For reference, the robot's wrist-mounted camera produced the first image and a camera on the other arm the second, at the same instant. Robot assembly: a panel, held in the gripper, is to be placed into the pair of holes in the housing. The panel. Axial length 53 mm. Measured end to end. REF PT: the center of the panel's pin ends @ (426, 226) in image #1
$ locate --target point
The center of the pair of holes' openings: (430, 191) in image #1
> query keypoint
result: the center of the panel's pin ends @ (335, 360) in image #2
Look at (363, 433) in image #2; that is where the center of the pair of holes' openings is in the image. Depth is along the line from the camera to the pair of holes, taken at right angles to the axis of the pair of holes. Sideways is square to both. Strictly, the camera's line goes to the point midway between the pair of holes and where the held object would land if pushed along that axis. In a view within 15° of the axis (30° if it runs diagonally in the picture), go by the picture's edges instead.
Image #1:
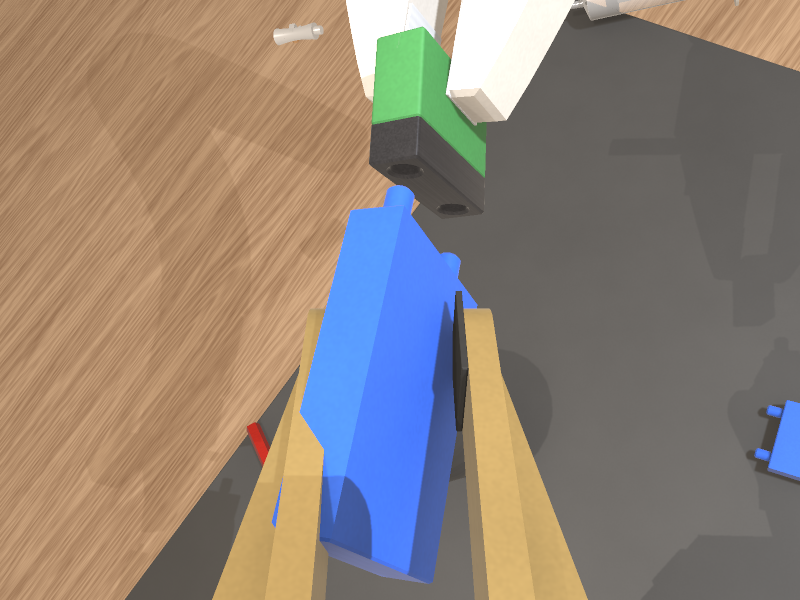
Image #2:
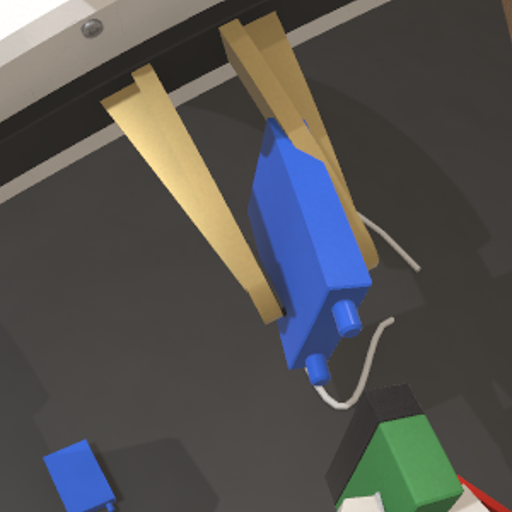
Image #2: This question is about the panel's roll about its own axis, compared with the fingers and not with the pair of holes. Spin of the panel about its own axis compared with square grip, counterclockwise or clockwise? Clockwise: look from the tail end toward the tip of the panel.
Counterclockwise
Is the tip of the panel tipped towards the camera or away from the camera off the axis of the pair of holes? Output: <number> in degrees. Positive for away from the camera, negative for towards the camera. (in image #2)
12
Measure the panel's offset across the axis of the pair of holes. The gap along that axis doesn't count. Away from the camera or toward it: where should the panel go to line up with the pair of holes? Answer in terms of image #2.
Away from it
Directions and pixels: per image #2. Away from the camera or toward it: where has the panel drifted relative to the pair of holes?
Toward it
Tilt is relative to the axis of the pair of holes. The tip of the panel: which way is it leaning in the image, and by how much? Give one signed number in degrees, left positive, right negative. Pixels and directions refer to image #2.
8°
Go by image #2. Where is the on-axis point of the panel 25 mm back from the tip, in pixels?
(303, 256)
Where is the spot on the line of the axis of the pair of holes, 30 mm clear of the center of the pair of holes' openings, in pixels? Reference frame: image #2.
(314, 327)
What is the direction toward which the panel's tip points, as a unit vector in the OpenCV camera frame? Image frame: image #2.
[0.11, 0.76, -0.64]
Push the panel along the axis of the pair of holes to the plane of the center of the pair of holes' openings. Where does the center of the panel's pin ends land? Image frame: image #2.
(355, 402)
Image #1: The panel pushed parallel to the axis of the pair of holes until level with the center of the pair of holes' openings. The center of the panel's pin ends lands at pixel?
(429, 165)
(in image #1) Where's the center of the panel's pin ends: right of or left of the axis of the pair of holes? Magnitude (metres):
0.0004 m left
